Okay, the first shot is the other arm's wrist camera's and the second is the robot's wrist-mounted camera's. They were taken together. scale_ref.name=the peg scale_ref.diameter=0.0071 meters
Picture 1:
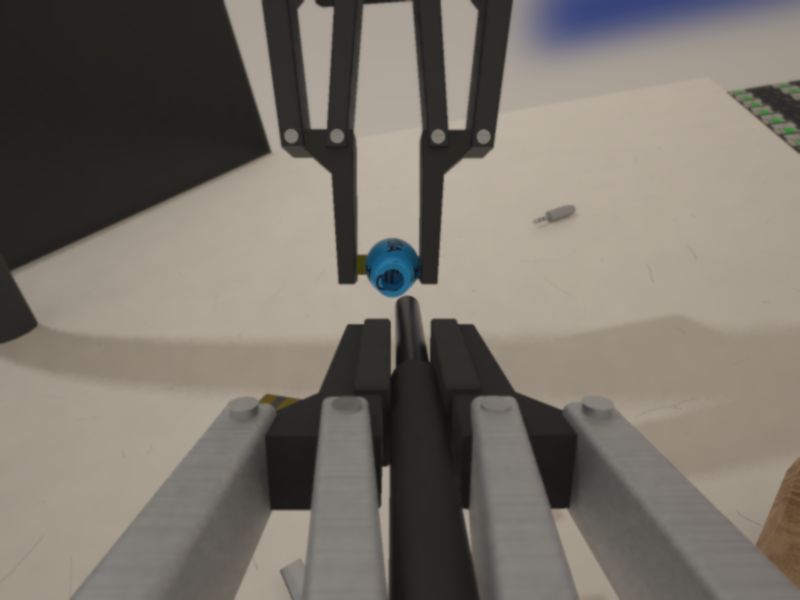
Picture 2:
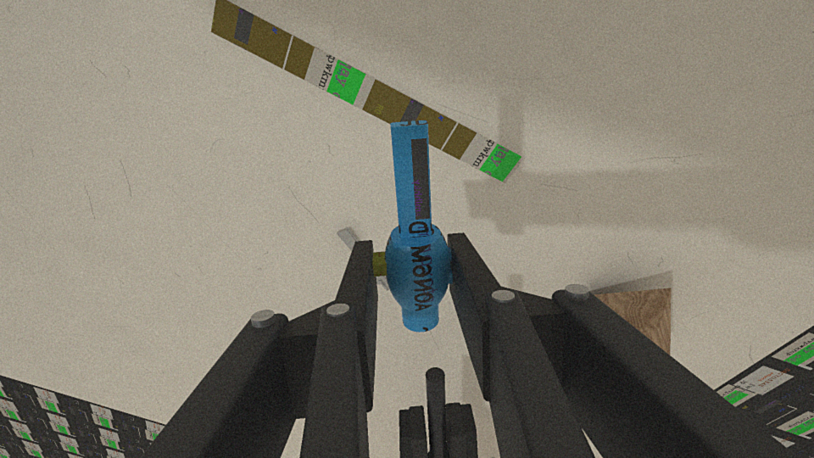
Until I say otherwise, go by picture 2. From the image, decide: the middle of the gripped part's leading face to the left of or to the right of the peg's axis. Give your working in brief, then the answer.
Leading end at (420, 320), peg at (435, 374)
Gap along the axis ≈ 27.0 mm
Pushed straight on, it lands at (424, 377)
Its miss has a component of 11.1 px to the left
Scale that way ≈ 2.79 px/mm
Offset = 11.1 / 2.79 = 4.0 mm
So: Left

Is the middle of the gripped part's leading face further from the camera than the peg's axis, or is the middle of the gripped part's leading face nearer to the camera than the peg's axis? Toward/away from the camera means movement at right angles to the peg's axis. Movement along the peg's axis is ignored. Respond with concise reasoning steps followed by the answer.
Picture 2: leading end at (420, 320), peg at (435, 374)
Picture 1: leading end at (392, 280), peg at (407, 307)
Let g be the gap along the axis, d the offset away from picture 2's camera, and s the offset to the right in picture 2
s ≈ -4.0 mm
In picture 2 it looks 17.1 mm out along the axis: 0.67 g + 0.74 d + 0.01 s = 17.1
In picture 1 it looks 9.3 mm out along the axis: 0.3 g - 0.95 d - 0.03 s = 9.3
Solving: g = 26.9 mm, d = -1.2 mm
So: Nearer

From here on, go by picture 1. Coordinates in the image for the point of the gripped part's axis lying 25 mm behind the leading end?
(392, 263)

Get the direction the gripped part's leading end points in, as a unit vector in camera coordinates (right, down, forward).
[0.02, 0.28, -0.96]

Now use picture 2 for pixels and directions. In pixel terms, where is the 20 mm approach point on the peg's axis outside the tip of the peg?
(433, 333)

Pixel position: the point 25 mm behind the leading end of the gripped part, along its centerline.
(416, 256)

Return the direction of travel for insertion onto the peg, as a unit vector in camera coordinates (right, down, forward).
[0.06, 0.87, 0.49]

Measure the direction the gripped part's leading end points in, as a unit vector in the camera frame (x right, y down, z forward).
[0.06, 0.87, 0.49]

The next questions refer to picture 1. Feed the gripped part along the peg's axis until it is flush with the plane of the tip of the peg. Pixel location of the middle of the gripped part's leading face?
(392, 304)

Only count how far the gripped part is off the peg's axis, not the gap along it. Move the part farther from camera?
Yes

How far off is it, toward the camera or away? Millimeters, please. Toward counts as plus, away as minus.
+1.1 mm

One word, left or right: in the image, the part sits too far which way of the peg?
left

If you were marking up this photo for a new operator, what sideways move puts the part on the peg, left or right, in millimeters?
Right, 4.0 mm
